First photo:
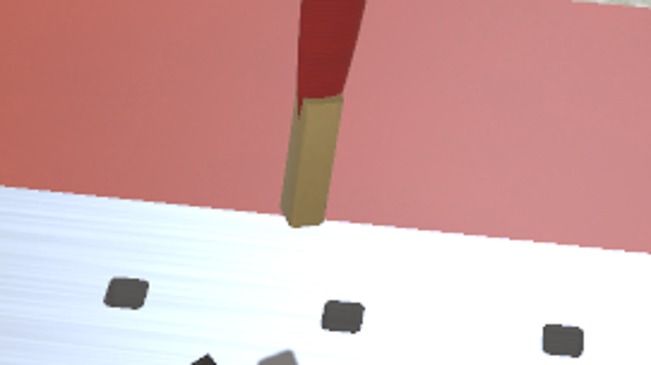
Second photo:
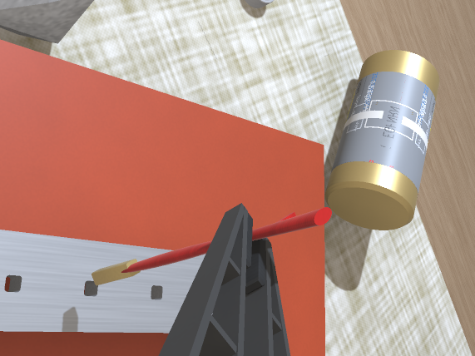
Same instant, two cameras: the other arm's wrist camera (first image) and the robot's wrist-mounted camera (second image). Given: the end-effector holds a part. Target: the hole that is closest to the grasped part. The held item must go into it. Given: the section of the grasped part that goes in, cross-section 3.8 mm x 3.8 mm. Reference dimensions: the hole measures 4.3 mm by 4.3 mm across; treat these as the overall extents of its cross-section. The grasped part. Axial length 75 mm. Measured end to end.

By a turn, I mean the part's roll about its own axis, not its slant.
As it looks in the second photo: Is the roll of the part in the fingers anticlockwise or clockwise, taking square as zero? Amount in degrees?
Clockwise, 21°
